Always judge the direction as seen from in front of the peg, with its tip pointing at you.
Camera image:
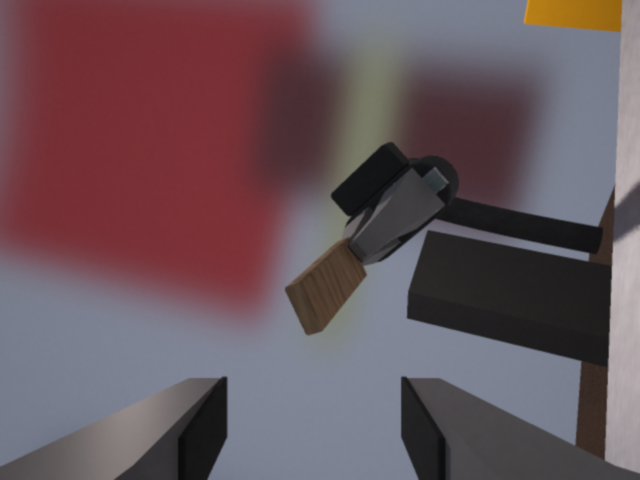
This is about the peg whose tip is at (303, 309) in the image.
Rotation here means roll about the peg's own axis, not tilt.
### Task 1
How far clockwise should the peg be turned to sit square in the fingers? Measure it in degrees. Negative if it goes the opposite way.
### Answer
-18.5
